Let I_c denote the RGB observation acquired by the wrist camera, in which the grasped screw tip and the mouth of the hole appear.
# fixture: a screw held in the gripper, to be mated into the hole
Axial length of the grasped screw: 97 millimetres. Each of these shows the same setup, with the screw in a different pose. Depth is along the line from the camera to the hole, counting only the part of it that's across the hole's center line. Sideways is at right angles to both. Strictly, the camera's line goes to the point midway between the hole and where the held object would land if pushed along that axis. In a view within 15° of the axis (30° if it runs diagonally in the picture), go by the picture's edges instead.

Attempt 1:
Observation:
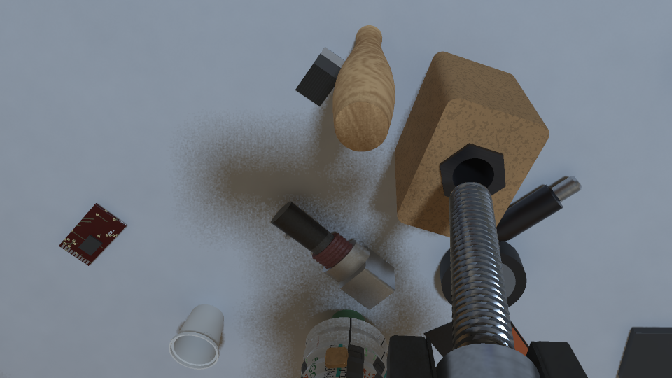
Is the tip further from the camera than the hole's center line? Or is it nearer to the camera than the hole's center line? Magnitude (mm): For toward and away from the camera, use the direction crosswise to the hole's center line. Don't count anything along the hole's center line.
Nearer, 2 mm
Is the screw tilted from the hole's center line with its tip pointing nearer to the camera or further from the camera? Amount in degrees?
Further, 2°
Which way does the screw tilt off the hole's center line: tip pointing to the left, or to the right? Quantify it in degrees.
Right, 5°
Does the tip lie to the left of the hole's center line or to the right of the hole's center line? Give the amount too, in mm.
Left, 3 mm

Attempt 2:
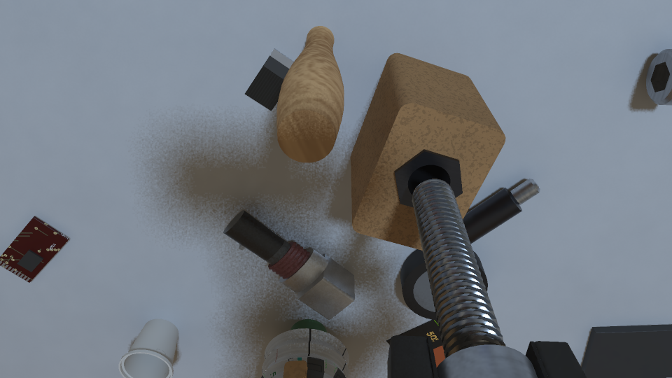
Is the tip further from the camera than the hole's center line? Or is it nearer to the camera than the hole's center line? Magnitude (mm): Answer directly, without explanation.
0 mm
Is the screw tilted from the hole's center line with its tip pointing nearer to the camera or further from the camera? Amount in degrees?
0°
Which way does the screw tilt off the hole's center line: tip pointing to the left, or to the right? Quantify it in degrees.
0°
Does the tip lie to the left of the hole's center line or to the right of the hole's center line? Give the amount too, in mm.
0 mm
